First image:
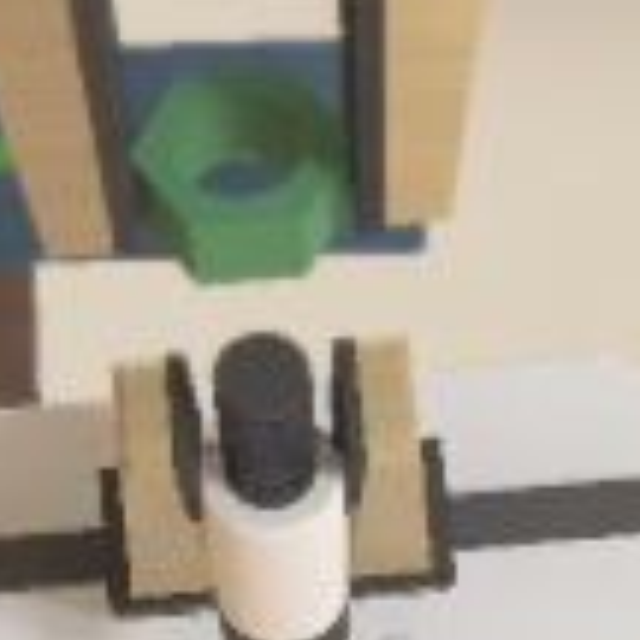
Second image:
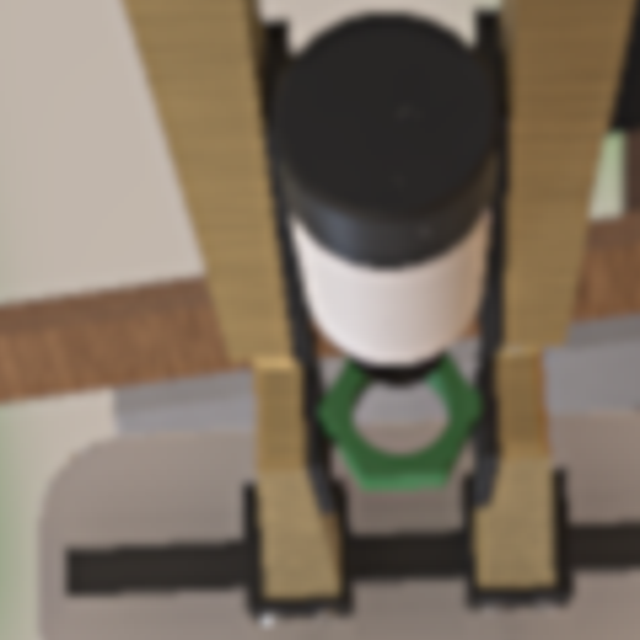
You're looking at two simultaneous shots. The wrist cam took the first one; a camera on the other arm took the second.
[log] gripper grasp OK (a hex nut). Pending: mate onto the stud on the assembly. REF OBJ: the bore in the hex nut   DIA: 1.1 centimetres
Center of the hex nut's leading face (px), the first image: (246, 207)
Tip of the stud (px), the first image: (261, 371)
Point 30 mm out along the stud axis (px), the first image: (243, 178)
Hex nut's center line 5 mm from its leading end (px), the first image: (242, 171)
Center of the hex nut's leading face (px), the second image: (400, 405)
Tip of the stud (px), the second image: (397, 342)
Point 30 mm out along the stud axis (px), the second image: (400, 414)
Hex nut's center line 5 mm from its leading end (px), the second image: (400, 416)
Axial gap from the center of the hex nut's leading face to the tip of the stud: 26.0 mm
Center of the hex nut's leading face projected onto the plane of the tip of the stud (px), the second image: (397, 342)
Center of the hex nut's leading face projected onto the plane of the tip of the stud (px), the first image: (261, 371)
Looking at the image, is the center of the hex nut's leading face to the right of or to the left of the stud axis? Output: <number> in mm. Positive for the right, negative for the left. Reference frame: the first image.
0.0
